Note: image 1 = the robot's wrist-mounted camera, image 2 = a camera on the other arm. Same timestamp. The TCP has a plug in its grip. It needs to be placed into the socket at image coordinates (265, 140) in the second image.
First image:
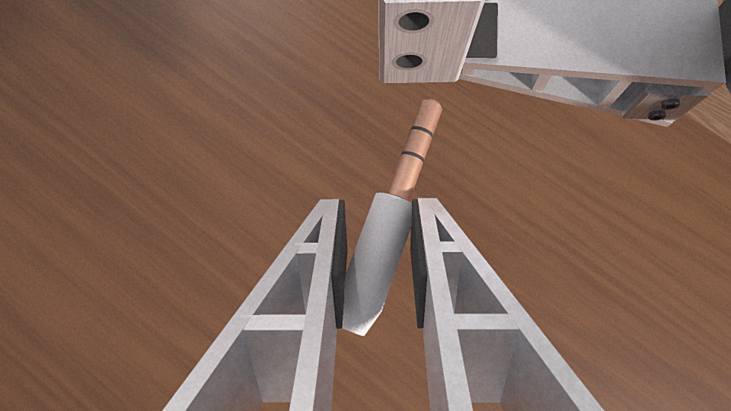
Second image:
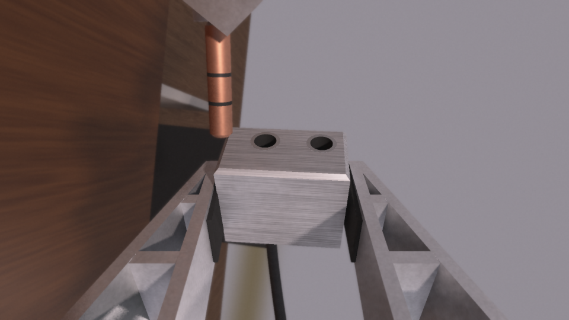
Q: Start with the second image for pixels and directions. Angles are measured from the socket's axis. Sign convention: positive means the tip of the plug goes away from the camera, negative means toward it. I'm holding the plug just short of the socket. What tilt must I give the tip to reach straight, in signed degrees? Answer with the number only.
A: 20
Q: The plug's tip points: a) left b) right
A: a
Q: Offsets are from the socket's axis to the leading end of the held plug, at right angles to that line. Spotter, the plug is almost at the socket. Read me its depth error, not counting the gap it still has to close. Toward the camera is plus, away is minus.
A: +4.3 mm
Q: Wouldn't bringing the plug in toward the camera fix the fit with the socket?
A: No
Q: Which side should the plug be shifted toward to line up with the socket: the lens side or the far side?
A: the far side
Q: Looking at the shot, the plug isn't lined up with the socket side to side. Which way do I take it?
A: Right
